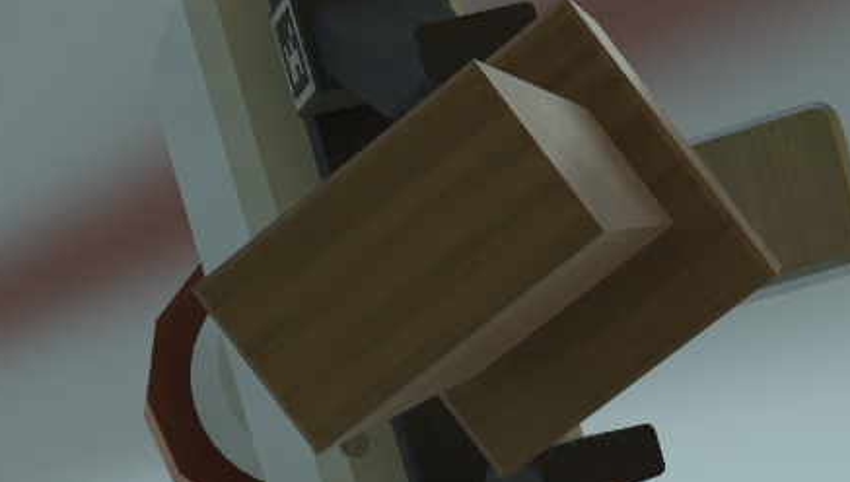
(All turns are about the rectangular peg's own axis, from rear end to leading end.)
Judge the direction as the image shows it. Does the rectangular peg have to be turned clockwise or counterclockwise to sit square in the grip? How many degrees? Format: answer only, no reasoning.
clockwise, 21°
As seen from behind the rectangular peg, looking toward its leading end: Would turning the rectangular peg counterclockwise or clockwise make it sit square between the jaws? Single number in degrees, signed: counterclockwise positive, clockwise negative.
21
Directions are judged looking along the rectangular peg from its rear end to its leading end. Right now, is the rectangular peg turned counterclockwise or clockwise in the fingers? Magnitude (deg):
clockwise, 21°
